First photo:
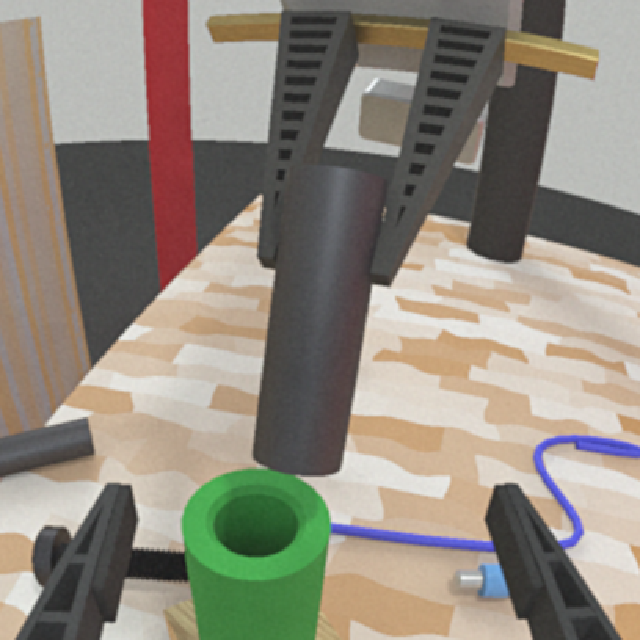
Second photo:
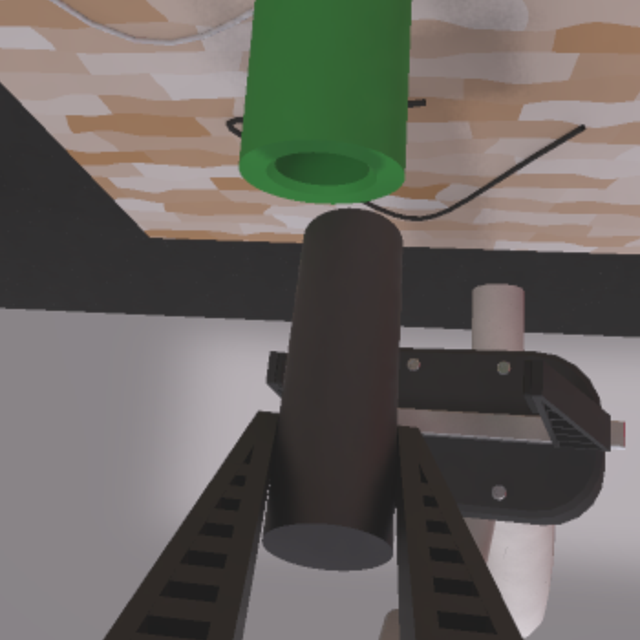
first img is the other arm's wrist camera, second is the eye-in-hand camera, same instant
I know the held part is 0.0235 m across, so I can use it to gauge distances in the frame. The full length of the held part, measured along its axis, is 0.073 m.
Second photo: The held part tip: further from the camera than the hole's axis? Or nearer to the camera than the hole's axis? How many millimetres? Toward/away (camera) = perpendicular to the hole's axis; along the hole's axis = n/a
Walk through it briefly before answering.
The second photo: tip at (352, 242), hole at (321, 175)
The first photo: tip at (296, 459), hole at (256, 519)
Let g be the gap along the axis, d the offset away from the second photo's camera, and s the offset to the right in the second photo
s ≈ 8.6 mm
In the second photo it looks 15.2 mm out along the axis: 0.93 g + 0.38 d - 0.01 s = 15.2
In the first photo it looks 15.3 mm out along the axis: 0.67 g - 0.69 d - 0.28 s = 15.3
Solving: g = 19.3 mm, d = -6.9 mm
Answer: nearer, 6.9 mm

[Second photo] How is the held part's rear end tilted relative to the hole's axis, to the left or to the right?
left

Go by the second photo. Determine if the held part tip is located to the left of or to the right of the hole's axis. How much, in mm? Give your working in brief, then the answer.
Tip at (352, 242), hole at (321, 175)
Gap along the axis ≈ 19.3 mm
Pushed straight in, it lands at (357, 166)
Its miss has a component of 35.0 px to the right
Scale that way ≈ 4.05 px/mm
Offset = 35.0 / 4.05 = 8.6 mm
Answer: right, 8.6 mm

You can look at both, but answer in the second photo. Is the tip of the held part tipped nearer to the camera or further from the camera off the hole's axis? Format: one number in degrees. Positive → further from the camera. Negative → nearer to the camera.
23

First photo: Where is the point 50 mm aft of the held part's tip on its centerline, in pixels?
(325, 265)

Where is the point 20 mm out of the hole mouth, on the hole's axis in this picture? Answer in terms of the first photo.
(255, 466)

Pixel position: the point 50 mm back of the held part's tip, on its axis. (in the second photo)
(336, 434)

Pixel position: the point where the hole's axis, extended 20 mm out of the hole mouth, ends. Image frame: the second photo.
(316, 251)

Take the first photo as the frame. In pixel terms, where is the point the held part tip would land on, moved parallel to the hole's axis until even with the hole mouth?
(293, 510)

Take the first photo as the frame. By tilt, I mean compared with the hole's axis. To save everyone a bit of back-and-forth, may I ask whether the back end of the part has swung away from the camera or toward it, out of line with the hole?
Away

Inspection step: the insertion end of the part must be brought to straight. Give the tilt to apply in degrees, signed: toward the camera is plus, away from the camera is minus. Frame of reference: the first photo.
-23°
